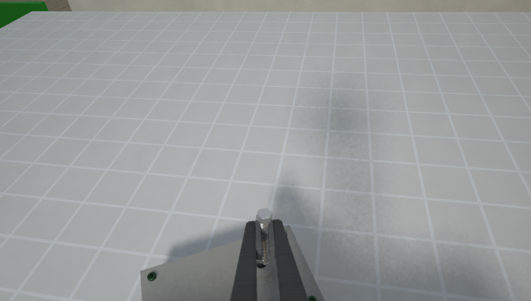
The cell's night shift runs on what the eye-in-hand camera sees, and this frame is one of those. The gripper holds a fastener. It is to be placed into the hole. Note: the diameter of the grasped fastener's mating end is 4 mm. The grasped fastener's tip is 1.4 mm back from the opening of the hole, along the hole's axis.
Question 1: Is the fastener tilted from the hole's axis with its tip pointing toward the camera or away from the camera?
Toward
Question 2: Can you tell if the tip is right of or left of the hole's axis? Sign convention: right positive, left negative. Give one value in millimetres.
2
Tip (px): (265, 261)
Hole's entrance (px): (261, 263)
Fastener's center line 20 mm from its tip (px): (264, 232)
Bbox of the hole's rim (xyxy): [255, 258, 266, 268]
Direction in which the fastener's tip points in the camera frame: [0.02, 0.82, 0.57]
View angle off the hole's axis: 31°
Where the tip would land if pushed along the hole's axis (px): (265, 263)
